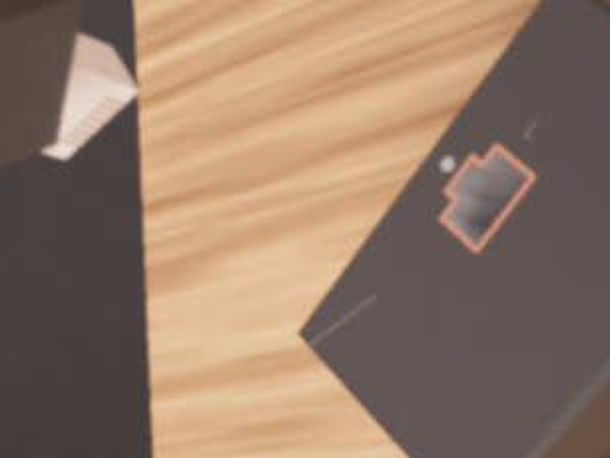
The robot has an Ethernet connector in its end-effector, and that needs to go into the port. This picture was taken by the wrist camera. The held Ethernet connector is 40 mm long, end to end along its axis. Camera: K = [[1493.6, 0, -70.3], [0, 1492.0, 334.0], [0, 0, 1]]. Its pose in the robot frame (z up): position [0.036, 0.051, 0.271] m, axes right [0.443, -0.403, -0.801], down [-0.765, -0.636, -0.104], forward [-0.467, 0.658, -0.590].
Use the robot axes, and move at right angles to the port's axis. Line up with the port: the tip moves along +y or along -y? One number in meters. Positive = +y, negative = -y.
0.0006
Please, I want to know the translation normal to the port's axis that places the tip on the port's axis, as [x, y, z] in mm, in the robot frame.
[1.3, 0.6, 0.0]
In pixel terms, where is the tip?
[89, 103]
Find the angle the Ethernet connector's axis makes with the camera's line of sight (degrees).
37
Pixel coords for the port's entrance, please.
[486, 198]
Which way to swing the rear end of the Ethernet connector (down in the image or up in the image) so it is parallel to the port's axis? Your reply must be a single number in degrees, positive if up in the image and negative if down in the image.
-3
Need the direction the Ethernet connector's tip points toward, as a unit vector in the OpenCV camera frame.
[0.65, 0.09, 0.76]
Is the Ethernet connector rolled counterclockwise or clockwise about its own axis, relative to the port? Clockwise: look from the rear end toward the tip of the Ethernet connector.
clockwise
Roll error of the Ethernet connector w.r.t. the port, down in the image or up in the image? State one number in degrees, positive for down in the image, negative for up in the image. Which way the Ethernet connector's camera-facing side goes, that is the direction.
13
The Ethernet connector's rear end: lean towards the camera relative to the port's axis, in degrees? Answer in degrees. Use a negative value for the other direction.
13
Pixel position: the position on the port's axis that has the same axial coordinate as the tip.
[92, 91]
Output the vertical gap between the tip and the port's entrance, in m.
0.0762
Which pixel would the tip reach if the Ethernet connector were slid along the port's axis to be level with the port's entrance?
[484, 208]
